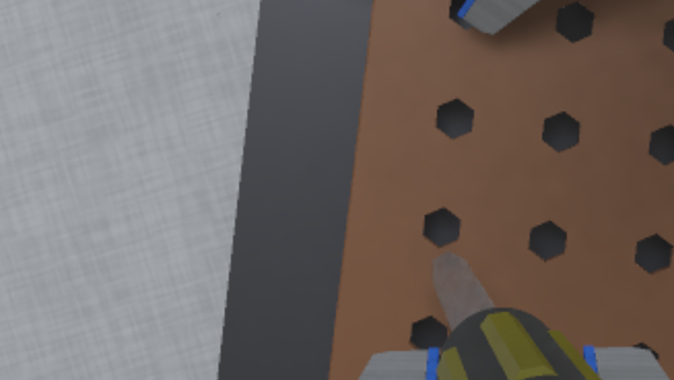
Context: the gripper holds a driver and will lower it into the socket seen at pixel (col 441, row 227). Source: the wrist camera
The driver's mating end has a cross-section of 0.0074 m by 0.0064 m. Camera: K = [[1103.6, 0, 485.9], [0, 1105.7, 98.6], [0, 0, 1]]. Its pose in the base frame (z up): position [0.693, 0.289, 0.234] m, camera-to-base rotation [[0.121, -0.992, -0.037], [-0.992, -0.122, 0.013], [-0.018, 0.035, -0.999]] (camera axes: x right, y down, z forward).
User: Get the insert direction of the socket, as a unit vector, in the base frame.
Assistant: [0.00, 0.00, -1.00]
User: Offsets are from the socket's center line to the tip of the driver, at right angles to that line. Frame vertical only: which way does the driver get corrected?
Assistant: Toward the top
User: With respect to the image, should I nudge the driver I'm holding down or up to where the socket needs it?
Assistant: up
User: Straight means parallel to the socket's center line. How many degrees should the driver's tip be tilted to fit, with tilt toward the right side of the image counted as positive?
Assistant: 8°
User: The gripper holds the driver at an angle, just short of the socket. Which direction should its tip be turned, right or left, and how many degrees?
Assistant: Right, 8 degrees
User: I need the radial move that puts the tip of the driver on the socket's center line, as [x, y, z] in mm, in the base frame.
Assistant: [7.6, 2.2, 0.0]
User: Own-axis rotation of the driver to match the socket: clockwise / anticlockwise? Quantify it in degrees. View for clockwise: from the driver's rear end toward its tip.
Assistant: 8 degrees clockwise
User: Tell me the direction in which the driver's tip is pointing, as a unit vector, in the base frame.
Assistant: [-0.05, 0.13, -0.99]
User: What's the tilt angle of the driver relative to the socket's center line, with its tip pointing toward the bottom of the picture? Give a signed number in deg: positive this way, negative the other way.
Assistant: 2
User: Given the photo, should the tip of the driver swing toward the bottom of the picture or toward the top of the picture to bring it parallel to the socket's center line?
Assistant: Up
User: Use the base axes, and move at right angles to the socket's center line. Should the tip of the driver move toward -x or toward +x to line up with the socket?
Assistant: +x
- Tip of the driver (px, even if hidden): (448, 269)
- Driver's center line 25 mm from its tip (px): (460, 292)
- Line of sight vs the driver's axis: 10 degrees
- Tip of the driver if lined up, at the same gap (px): (441, 228)
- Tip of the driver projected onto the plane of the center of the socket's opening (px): (448, 268)
